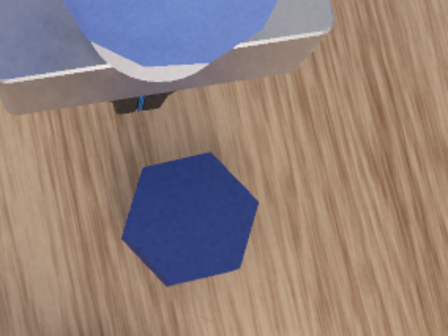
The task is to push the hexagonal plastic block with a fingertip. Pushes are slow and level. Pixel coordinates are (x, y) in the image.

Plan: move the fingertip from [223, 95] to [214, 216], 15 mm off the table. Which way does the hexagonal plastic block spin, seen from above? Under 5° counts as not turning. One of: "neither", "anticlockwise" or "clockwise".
clockwise
